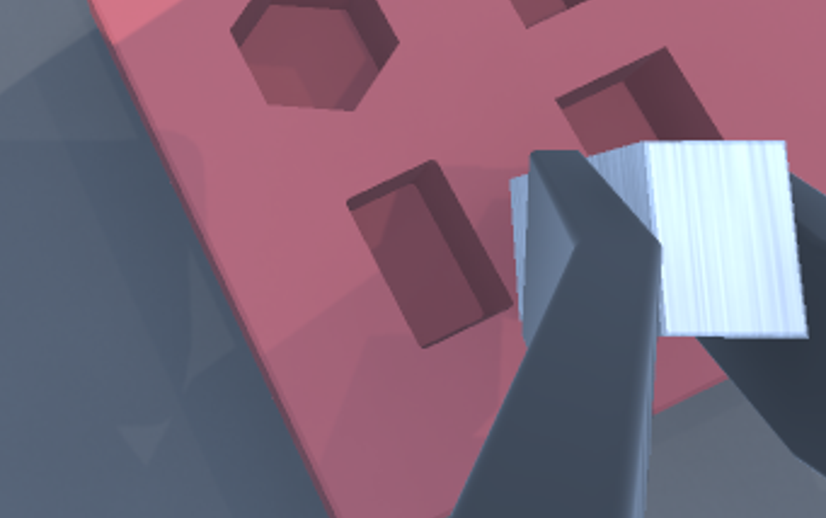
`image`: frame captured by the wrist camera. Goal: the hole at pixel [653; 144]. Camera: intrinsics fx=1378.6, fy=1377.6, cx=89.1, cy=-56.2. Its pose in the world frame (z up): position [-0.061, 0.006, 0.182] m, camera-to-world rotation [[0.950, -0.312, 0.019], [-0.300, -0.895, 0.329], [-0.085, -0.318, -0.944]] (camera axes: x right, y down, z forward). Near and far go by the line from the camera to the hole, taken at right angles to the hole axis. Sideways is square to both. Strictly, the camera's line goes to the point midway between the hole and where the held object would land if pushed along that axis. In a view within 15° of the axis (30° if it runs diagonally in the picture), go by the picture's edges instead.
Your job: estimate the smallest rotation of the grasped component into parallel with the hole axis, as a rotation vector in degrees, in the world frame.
[-5, 0, 0]

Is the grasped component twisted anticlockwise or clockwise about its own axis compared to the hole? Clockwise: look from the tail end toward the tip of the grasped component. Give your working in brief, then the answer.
Across its tip, its midline runs from [559, 179] to [570, 320]
Matched to the hole, that would run from [531, 185] to [599, 313]
So it's rolled about 25° clockwise
=> clockwise

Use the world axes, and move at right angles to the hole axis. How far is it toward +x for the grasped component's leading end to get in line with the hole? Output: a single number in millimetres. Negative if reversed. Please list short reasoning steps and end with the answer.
Move toward the bottom of the picture ≈ -5.4 mm, along [0.16, -0.99, 0.00]
Move further from the camera ≈ 16.0 mm, along [0.99, 0.16, 0.00]
x: -5.4 × 0.16 + 16.0 × 0.99 = 15.0 mm
=> 15.0

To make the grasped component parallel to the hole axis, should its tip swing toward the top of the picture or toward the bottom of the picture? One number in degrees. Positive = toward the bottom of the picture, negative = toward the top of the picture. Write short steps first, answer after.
Tip at [565, 248]
30 mm back along its center line: [660, 242]
If it were straight, that would be at [644, 212]
The difference has a component of 33.2 px toward the bottom of the picture
At about 11.79 px/mm, that's 33.2 / 11.79 = 2.8 mm
Its tail end leans asin(2.8 / 30) = 5° that way, so its tip points toward the top of the picture
=> 5

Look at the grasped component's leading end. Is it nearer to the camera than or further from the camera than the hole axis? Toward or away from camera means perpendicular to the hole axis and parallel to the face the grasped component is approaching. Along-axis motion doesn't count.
nearer

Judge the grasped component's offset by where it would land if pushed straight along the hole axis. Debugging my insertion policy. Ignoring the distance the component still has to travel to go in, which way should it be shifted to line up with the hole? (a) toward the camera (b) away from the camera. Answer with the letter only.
b

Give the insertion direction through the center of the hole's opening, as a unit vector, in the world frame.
[0.00, 0.00, -1.00]

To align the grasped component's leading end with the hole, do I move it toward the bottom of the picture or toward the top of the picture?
up

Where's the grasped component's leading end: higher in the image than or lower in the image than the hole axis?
lower

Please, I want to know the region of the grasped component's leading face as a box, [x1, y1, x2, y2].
[508, 179, 623, 320]

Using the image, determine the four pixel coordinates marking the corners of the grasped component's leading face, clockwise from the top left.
[508, 179], [610, 179], [623, 320], [518, 320]

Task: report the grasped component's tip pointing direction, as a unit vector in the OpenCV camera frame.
[0.05, 0.24, 0.97]

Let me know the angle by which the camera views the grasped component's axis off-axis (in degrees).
16°

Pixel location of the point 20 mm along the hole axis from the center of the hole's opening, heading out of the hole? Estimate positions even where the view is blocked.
[713, 108]

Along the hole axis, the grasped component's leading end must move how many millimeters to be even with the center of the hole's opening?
2.4 mm

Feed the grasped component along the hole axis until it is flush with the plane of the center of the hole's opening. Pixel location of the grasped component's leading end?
[560, 251]
